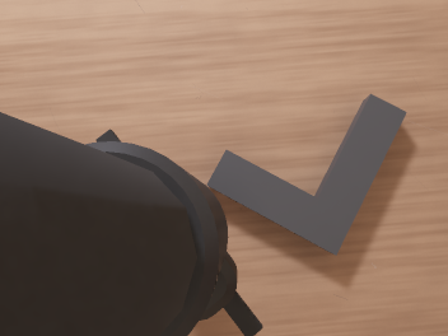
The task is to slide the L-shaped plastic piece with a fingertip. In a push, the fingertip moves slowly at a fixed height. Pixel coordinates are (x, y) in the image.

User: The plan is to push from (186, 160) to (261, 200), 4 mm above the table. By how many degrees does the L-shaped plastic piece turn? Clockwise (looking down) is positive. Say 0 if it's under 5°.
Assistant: -21
